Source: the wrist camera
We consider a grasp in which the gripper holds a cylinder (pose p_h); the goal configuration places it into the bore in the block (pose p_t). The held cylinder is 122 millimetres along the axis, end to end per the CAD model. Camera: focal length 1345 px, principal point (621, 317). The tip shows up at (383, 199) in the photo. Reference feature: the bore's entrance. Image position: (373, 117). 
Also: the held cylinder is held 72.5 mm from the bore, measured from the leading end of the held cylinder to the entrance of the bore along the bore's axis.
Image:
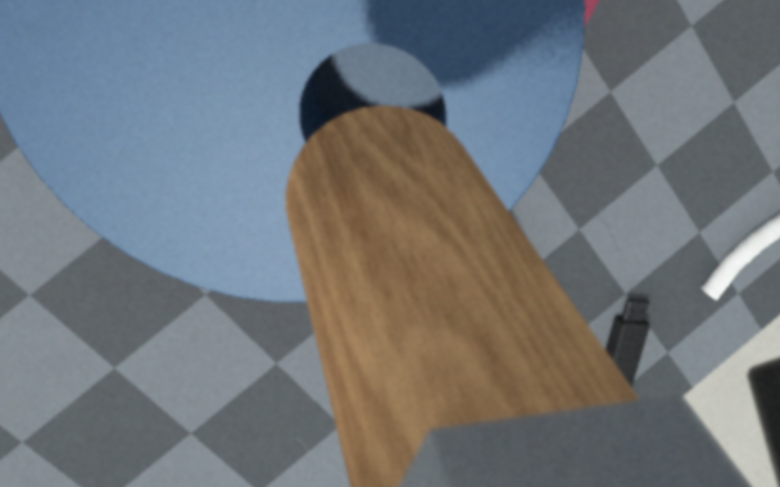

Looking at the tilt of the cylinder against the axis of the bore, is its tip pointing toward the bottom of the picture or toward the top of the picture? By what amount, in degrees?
5° up
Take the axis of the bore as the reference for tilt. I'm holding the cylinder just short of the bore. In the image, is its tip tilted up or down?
Up
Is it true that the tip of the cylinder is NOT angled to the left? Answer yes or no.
no
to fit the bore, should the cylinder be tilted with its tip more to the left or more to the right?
right
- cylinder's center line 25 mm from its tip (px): (409, 258)
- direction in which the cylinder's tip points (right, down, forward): [-0.29, -0.39, 0.88]
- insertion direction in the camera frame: [-0.13, -0.31, 0.94]
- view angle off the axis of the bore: 10°
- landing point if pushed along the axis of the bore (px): (398, 115)
